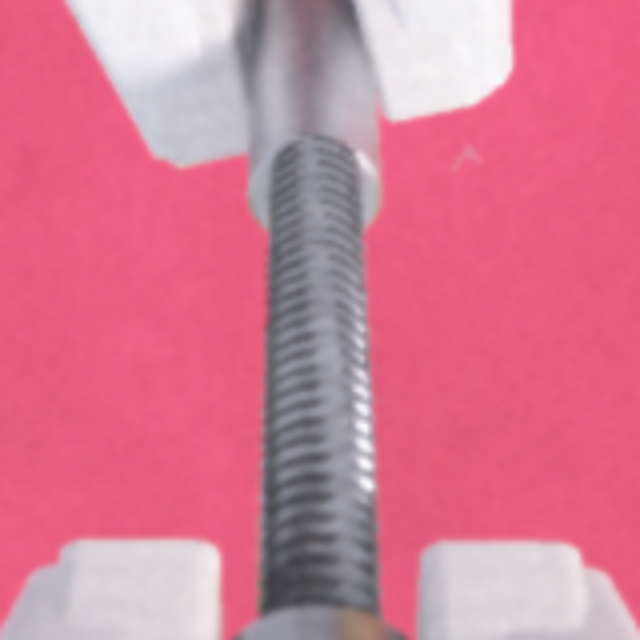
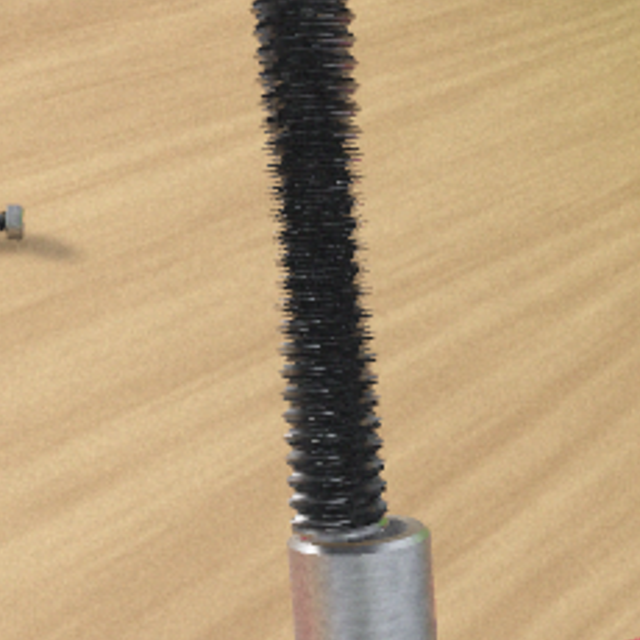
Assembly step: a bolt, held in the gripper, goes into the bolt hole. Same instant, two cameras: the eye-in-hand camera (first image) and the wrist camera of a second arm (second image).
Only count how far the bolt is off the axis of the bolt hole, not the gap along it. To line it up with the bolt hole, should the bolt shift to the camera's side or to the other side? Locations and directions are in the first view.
the other side

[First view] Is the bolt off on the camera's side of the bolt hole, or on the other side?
the camera's side
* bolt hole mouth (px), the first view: (314,199)
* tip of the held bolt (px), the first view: (315,167)
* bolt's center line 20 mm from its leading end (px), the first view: (317,389)
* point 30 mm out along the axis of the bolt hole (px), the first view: (317,564)
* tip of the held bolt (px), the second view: (340,529)
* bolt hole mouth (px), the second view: (358,529)
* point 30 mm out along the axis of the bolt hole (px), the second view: (322,28)
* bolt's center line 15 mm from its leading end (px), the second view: (321,274)
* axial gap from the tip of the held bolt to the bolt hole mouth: 0.8 mm
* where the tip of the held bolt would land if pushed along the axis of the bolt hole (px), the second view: (341,542)
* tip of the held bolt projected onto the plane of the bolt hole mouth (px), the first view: (315,160)

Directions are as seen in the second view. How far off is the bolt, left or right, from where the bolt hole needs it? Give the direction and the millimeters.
1.1 mm left
